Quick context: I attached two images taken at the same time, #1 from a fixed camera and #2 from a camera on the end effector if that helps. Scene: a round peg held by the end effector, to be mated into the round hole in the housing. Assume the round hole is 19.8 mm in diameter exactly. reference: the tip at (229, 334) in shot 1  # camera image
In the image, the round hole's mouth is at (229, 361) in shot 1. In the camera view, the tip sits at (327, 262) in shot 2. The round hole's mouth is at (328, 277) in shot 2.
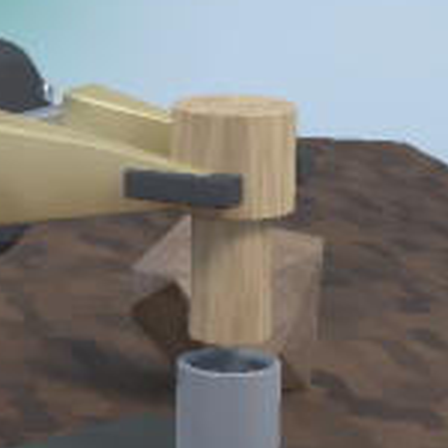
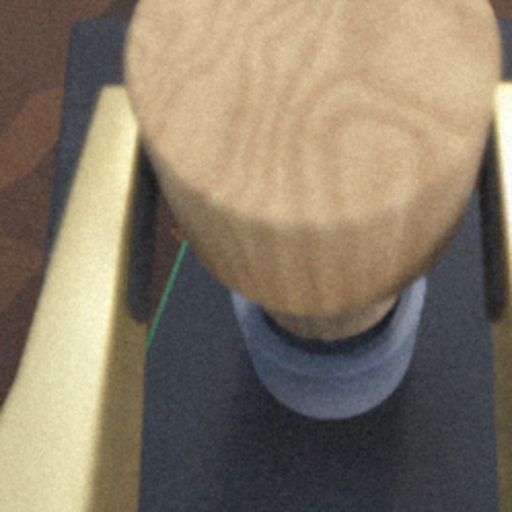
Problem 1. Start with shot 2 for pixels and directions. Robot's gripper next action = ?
It's lined up and straight, so guide it straight in.
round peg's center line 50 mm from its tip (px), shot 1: (233, 131)
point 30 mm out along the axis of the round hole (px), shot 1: (232, 241)
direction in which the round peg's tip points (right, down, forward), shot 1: [-0.02, 0.95, 0.31]
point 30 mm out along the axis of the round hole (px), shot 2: (323, 195)
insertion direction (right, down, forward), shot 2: [0.00, 0.45, 0.90]
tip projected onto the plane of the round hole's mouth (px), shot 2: (328, 278)
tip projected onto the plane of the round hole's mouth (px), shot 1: (229, 361)
